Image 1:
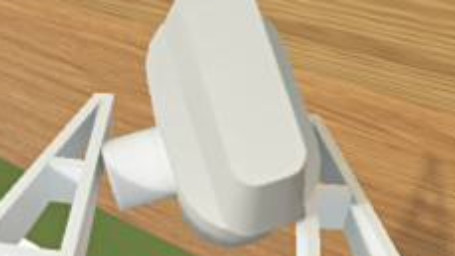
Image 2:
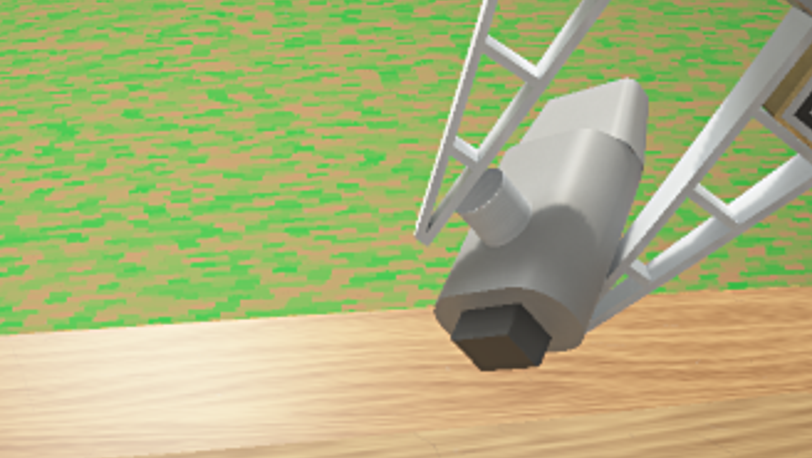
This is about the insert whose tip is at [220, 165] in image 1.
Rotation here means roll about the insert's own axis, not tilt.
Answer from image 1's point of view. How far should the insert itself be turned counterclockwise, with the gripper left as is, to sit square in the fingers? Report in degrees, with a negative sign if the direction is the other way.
-23

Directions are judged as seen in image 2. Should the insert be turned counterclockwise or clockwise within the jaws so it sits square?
Counterclockwise

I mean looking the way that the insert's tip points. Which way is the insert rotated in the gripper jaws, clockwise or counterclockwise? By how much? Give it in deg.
23 degrees counterclockwise
